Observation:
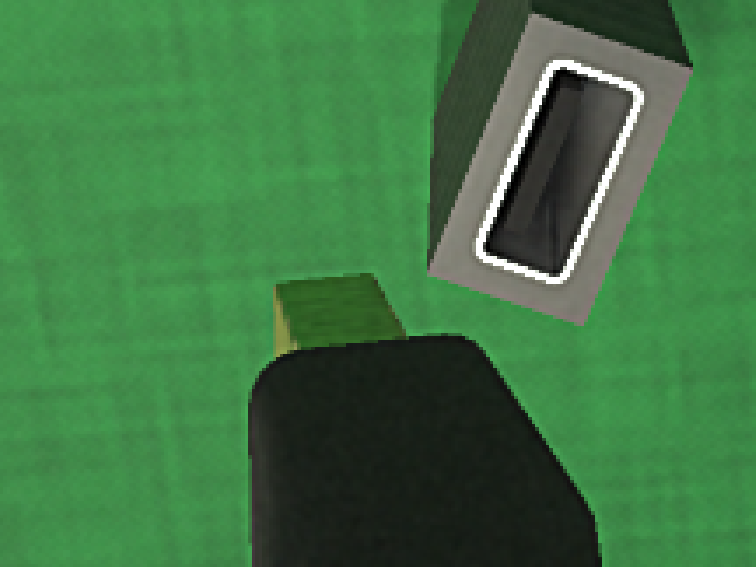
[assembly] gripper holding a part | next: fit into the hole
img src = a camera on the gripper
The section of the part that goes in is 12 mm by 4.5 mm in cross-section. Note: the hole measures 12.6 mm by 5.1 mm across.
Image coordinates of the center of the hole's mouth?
[558, 172]
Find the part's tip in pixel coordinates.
[327, 415]
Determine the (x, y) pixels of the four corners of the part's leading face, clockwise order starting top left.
[272, 280], [375, 270], [381, 550], [278, 564]
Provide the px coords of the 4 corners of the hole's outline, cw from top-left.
[555, 62], [639, 91], [560, 279], [478, 252]
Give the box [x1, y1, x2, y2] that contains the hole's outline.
[478, 62, 639, 279]
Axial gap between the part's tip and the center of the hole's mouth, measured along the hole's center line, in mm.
21.3 mm
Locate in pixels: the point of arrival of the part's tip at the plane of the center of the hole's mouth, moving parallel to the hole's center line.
[359, 171]
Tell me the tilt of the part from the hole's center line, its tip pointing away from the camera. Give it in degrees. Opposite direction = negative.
+15
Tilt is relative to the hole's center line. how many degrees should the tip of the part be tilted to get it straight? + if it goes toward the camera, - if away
+15°
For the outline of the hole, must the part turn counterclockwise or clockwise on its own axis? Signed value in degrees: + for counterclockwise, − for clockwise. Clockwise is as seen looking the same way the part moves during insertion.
-20
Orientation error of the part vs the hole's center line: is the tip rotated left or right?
left
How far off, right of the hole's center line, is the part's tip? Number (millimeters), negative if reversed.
-11.4
